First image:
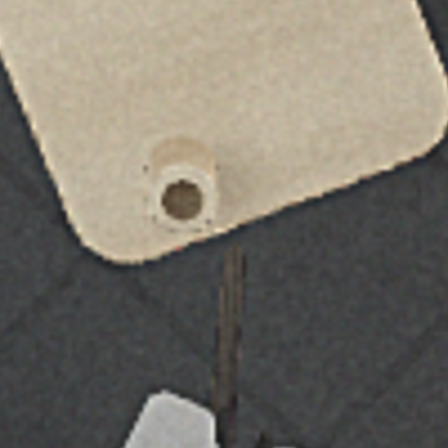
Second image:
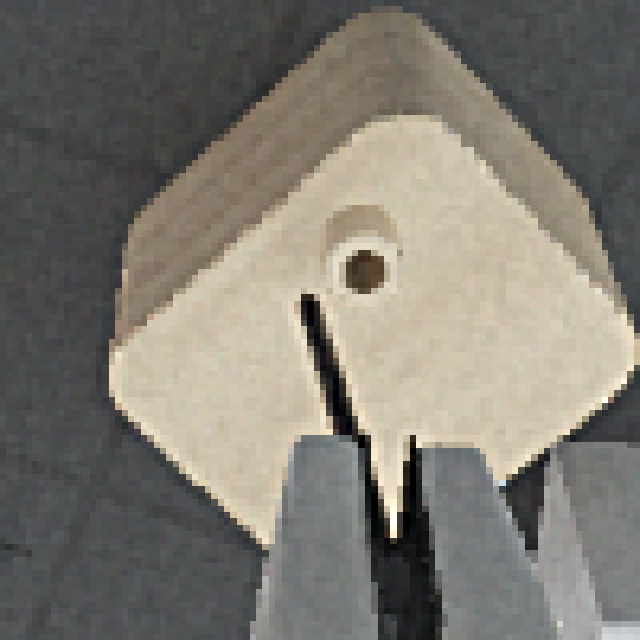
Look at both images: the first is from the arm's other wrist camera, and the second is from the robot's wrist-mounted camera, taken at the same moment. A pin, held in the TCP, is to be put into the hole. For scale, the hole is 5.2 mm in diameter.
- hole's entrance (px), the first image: [182, 200]
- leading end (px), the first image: [236, 244]
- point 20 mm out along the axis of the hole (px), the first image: [186, 282]
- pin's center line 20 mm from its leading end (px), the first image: [228, 328]
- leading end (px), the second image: [304, 292]
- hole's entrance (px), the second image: [364, 272]
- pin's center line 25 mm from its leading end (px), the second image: [336, 395]
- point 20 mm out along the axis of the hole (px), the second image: [373, 349]
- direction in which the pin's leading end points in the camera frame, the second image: [-0.04, -0.52, 0.85]
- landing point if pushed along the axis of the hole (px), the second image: [303, 271]
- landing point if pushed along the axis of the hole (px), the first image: [233, 221]
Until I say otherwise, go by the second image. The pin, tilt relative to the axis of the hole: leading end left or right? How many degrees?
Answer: 5.7 degrees left
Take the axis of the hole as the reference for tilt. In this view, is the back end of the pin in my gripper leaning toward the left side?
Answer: No
